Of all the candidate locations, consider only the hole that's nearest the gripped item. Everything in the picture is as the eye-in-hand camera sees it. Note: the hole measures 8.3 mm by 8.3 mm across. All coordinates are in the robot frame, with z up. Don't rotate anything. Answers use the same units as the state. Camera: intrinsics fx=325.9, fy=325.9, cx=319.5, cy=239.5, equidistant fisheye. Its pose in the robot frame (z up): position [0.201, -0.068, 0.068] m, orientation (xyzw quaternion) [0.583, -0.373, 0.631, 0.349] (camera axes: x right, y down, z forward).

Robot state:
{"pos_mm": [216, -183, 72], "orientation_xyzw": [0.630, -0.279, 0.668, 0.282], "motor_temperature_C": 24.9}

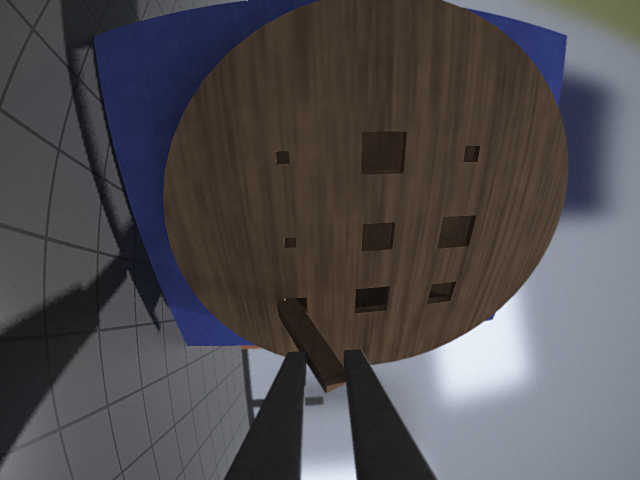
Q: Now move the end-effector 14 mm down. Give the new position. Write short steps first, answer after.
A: Now at [216, -183, 72]
Move by [0, 0, -14]
x: 216 + 0 = 216
y: -183 + 0 = -183
z: 72 - 14 = 58
=> [216, -183, 58]
